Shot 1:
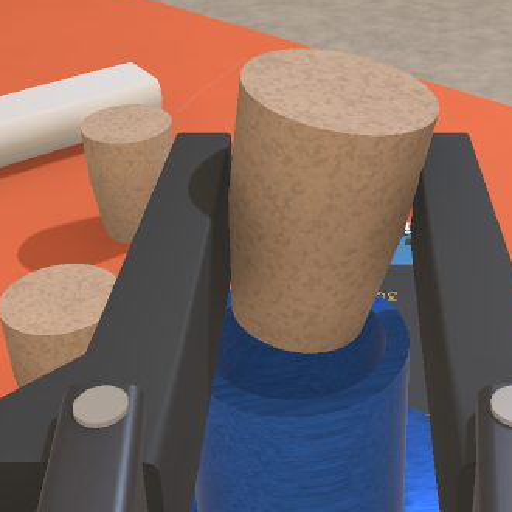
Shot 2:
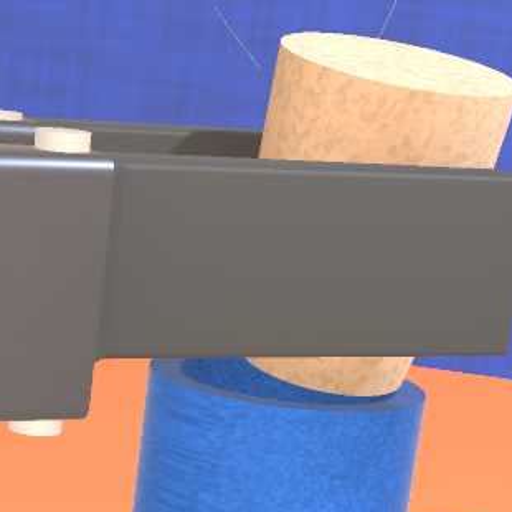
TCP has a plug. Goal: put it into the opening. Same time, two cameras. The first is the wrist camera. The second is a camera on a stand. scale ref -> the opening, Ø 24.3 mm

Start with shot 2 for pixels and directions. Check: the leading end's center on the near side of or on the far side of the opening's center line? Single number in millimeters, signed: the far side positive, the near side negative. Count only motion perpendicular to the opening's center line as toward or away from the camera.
2.1
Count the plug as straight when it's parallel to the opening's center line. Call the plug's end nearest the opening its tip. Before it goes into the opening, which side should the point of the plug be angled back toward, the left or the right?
It should be angled back toward the right.
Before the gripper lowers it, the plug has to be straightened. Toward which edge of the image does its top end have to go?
Left
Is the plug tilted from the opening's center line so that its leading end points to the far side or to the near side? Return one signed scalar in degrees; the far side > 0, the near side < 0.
8
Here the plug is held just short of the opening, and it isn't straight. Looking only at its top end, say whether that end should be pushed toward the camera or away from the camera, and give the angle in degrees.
Away from the camera, 8°
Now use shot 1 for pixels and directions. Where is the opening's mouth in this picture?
x=296, y=338
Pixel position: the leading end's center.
x=298, y=309
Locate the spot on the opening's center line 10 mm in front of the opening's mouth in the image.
x=295, y=277
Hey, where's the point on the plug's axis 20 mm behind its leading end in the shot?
x=322, y=185
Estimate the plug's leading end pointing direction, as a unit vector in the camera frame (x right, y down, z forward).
[-0.18, 0.88, 0.43]
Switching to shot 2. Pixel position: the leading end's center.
x=320, y=362
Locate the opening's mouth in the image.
x=286, y=377
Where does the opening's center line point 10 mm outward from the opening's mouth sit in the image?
x=298, y=289
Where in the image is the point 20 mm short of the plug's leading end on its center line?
x=365, y=190
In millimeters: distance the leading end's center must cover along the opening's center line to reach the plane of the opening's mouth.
1.8 mm
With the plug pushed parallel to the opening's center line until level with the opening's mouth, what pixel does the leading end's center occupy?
x=317, y=377
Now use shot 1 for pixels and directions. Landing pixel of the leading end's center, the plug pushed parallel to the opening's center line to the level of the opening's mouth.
x=298, y=320
